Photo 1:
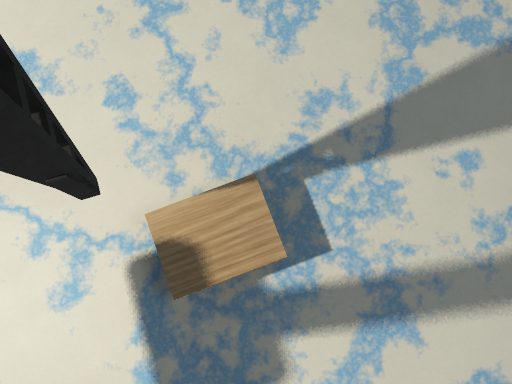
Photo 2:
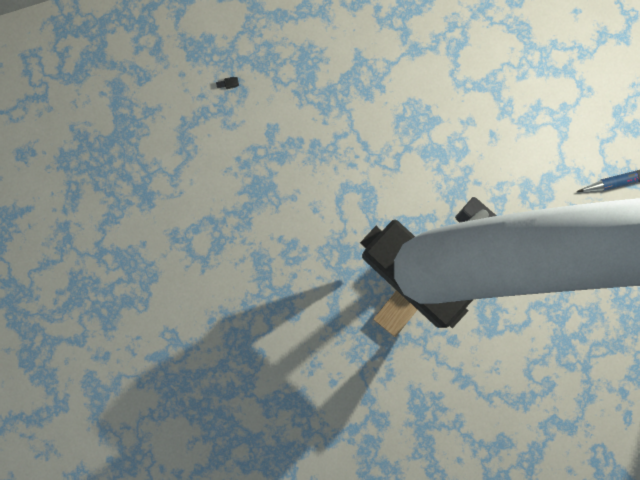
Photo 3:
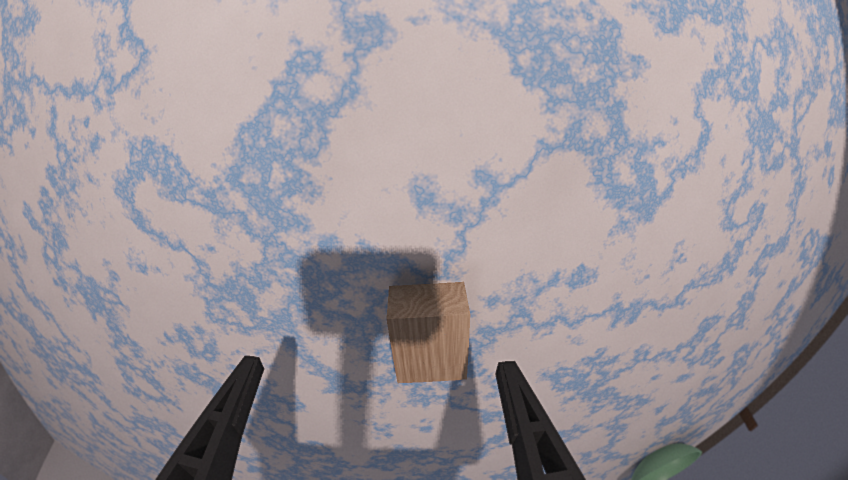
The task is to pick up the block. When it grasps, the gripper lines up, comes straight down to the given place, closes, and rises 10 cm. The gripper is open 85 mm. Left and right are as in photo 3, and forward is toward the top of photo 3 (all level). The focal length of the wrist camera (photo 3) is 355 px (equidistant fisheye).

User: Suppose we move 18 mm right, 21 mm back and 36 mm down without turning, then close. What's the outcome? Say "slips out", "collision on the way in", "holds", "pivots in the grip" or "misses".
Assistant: misses

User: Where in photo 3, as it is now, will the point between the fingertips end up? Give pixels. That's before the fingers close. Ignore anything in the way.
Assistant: (423, 336)

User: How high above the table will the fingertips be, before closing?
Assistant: 27 mm

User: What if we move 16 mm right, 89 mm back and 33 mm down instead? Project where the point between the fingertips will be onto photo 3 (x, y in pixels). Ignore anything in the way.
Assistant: (420, 415)

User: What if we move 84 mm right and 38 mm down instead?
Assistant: (568, 292)

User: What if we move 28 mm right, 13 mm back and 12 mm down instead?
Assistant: (450, 365)

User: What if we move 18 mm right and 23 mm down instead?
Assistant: (426, 324)
